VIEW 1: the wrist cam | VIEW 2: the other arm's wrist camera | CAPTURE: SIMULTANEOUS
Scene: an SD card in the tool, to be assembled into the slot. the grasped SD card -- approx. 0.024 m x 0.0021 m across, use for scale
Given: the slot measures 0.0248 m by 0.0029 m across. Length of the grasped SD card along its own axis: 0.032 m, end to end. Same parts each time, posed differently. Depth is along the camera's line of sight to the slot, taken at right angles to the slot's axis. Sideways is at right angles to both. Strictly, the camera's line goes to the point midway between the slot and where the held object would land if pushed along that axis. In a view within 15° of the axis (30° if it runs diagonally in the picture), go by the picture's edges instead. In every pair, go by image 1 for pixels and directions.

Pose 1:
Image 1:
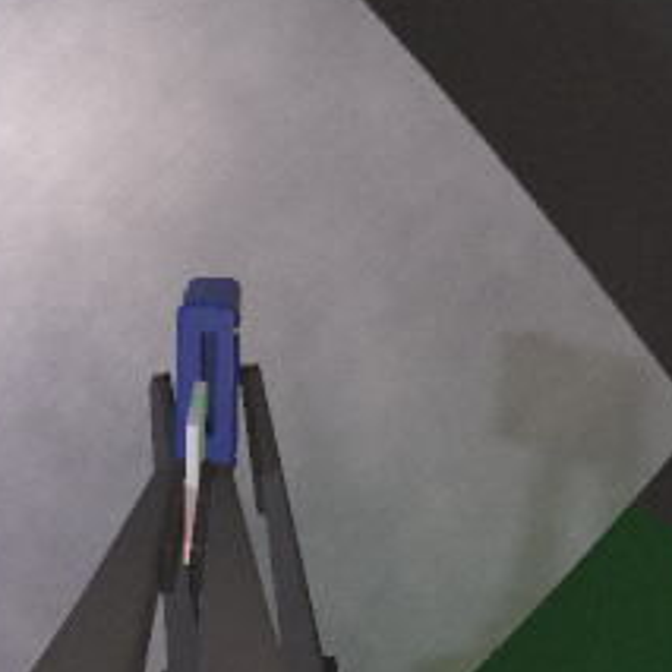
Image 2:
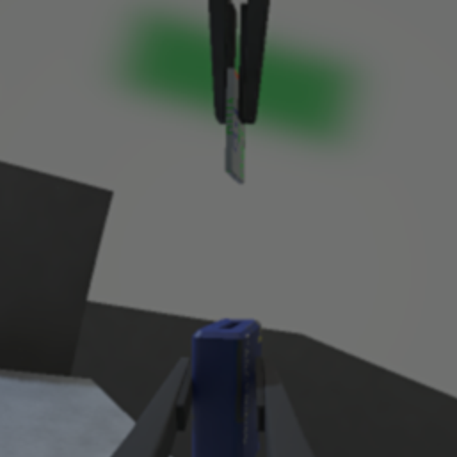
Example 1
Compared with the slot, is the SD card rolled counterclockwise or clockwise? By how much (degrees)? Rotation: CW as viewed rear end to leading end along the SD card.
0 deg
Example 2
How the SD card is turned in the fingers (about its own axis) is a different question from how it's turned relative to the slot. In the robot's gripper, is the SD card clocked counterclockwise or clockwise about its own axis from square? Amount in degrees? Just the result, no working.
0 deg
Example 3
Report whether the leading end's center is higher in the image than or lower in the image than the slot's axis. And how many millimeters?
0.0 mm
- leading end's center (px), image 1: (199, 441)
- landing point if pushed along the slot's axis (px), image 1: (208, 386)
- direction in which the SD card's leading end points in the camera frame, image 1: [0.03, -0.14, 0.99]

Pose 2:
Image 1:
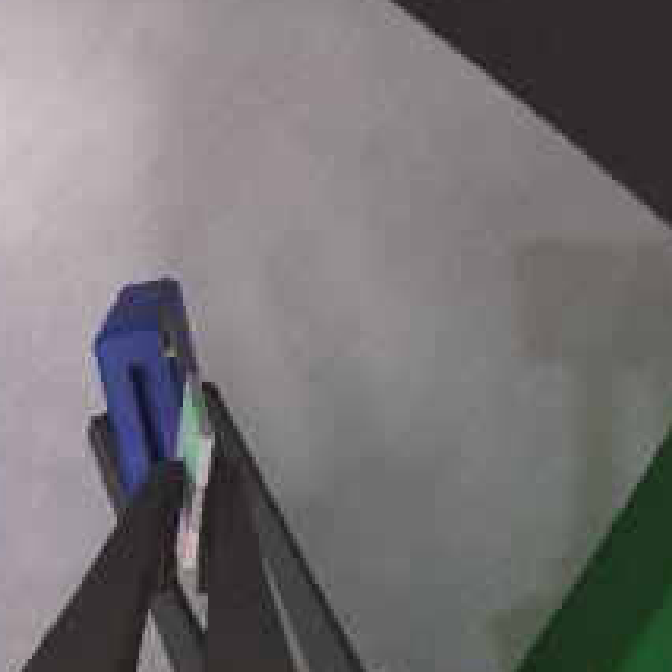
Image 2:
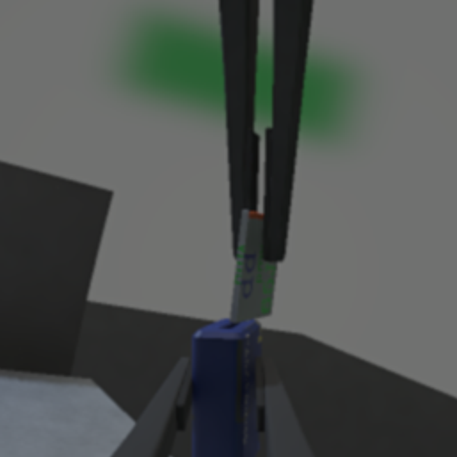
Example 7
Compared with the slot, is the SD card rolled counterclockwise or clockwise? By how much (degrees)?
19 deg clockwise
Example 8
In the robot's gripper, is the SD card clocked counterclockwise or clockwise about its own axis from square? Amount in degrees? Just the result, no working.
7 deg clockwise
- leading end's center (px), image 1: (184, 432)
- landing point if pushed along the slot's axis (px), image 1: (184, 428)
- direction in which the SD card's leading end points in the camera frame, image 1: [-0.09, -0.24, 0.97]

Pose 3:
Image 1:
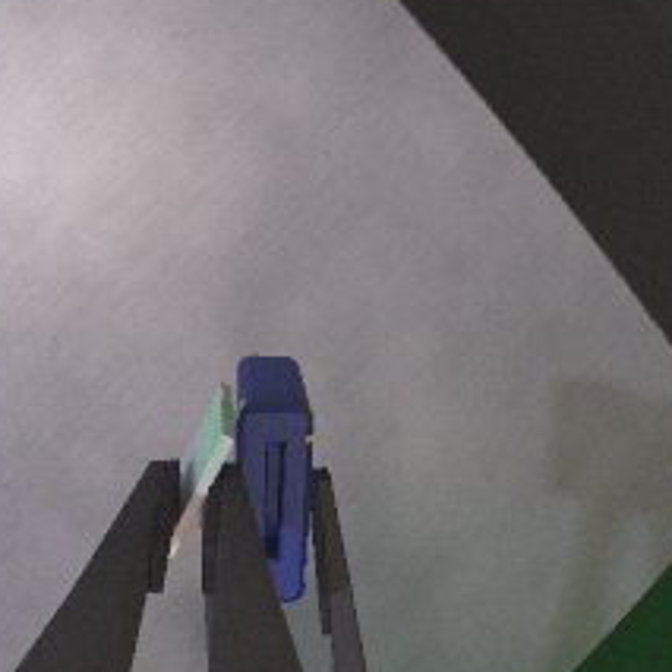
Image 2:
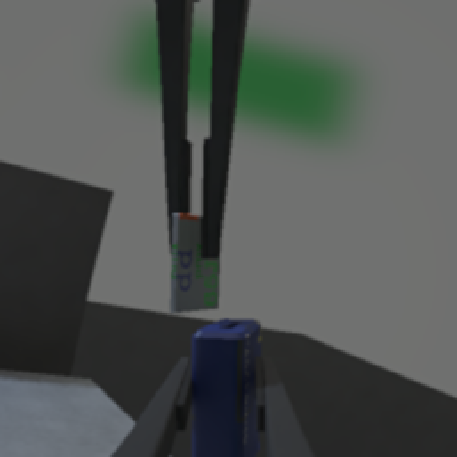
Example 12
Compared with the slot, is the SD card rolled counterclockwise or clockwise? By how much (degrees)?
25 deg clockwise
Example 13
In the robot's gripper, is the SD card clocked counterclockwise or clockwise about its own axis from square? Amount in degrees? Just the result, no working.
25 deg clockwise
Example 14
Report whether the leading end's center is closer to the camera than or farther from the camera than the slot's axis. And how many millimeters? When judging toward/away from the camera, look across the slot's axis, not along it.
14.6 mm closer
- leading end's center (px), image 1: (198, 438)
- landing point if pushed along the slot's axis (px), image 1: (199, 434)
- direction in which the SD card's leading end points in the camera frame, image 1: [0.00, -0.18, 0.98]

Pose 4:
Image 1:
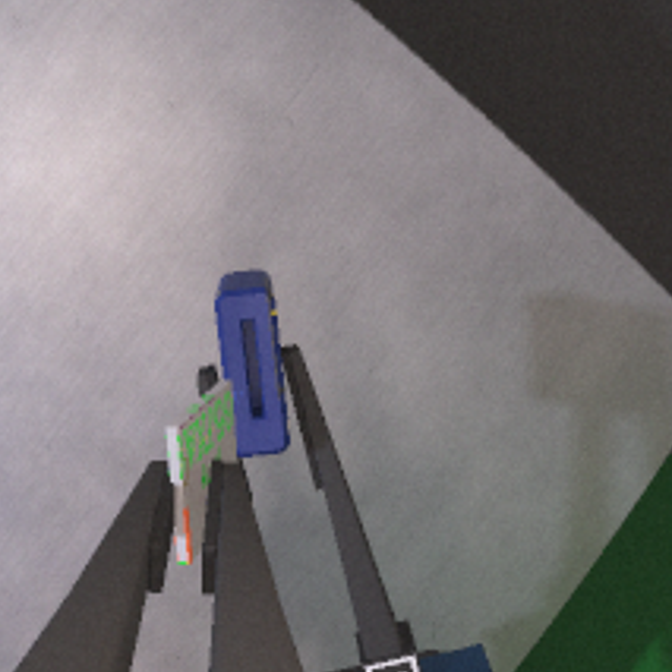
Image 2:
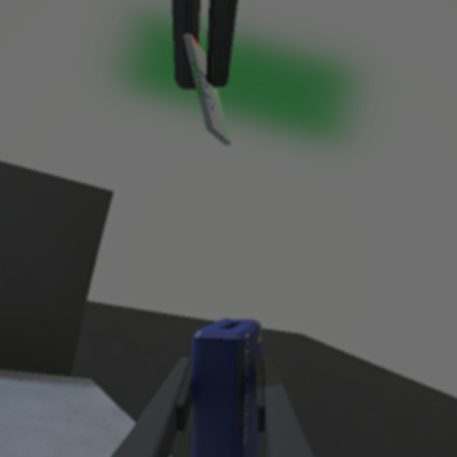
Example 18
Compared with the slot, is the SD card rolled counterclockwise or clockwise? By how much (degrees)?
3 deg clockwise
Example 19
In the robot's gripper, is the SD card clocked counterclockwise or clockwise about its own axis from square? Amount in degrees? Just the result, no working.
5 deg counterclockwise
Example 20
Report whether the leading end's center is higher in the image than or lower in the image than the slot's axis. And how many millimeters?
2.2 mm lower
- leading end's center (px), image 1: (231, 440)
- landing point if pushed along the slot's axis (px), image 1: (234, 378)
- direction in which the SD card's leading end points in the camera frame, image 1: [0.29, -0.16, 0.94]

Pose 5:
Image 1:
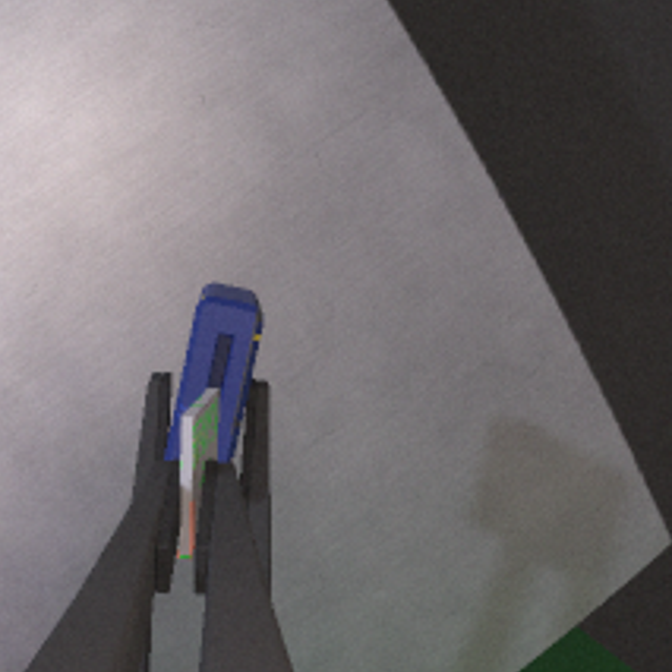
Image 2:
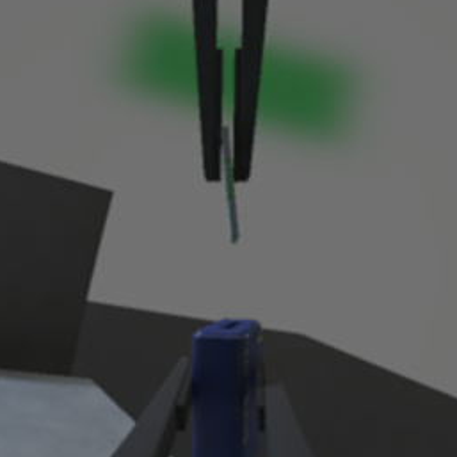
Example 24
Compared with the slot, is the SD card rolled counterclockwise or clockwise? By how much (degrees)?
11 deg counterclockwise
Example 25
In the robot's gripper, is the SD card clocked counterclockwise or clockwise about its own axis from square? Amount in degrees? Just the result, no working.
0 deg
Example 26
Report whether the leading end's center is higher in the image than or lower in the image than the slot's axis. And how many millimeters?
6.7 mm lower
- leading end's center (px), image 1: (212, 449)
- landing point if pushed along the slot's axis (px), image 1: (214, 422)
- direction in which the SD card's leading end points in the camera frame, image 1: [0.14, -0.05, 0.99]

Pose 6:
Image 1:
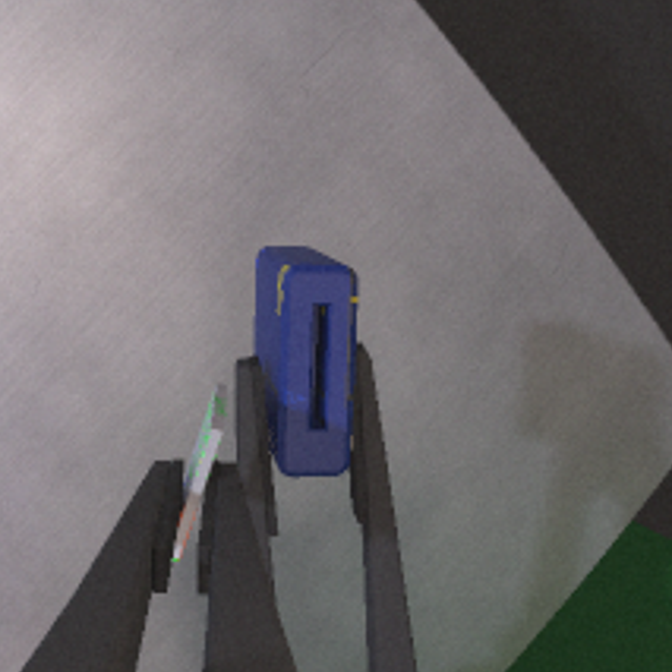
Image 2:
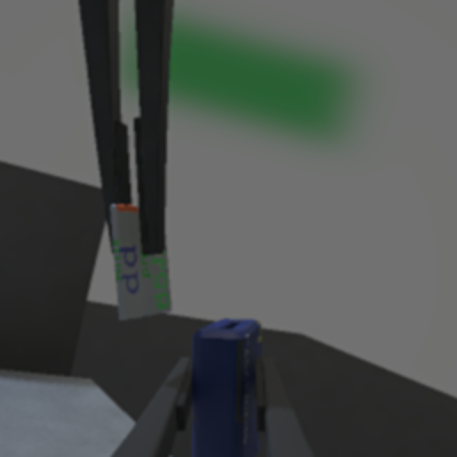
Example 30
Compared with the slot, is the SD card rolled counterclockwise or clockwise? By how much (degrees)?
17 deg clockwise
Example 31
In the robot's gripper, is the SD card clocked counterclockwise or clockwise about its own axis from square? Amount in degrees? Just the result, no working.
17 deg clockwise
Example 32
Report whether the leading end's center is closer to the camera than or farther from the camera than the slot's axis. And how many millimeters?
1.5 mm farther
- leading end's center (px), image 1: (202, 441)
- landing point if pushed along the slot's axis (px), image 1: (201, 437)
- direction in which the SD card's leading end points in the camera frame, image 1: [0.03, -0.14, 0.99]
